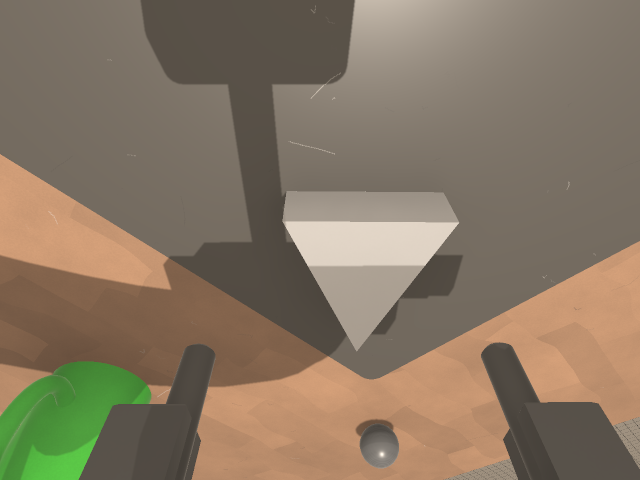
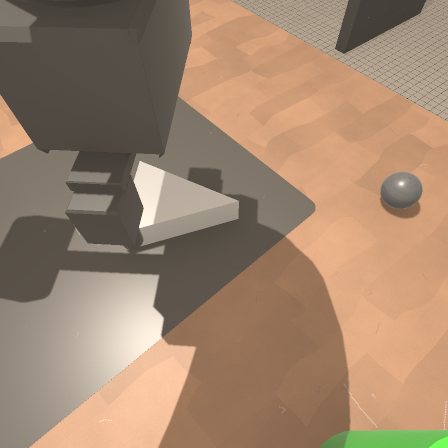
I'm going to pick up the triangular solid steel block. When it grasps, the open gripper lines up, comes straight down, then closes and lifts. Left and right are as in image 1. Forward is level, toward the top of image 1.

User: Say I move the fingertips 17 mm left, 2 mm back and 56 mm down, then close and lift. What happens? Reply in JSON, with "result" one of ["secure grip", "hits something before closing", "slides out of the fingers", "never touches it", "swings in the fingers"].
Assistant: {"result": "hits something before closing"}

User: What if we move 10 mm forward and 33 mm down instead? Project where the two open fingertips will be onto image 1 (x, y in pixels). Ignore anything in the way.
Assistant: [230, 270] and [460, 269]

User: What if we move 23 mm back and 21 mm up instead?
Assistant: [214, 441] and [483, 440]

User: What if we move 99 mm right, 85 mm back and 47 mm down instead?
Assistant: [423, 372] and [582, 371]
